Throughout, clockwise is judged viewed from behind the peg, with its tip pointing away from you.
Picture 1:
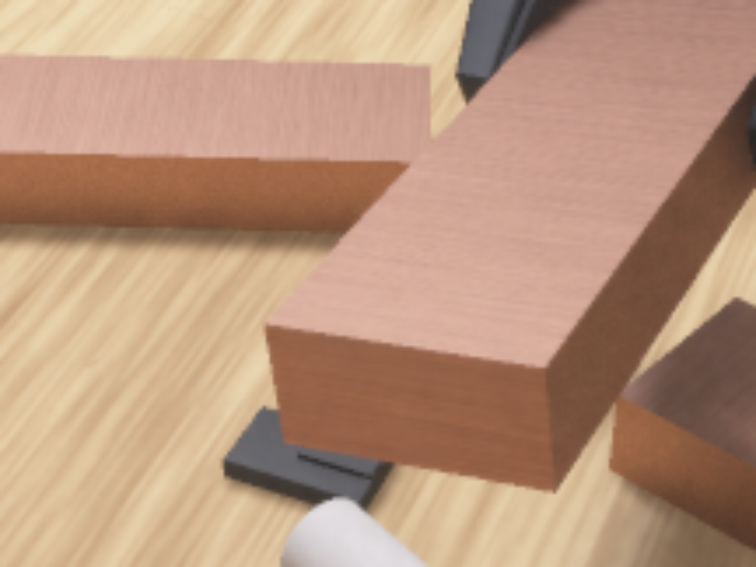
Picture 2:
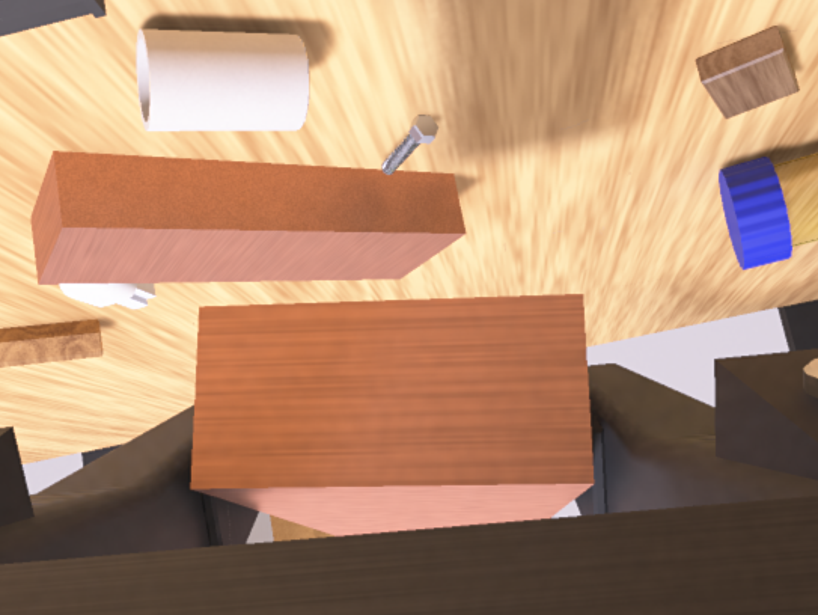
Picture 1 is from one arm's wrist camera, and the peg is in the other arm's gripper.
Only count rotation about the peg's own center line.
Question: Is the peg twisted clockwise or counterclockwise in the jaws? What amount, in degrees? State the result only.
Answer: 4° clockwise
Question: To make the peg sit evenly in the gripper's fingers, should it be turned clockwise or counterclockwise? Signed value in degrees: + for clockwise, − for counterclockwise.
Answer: -4
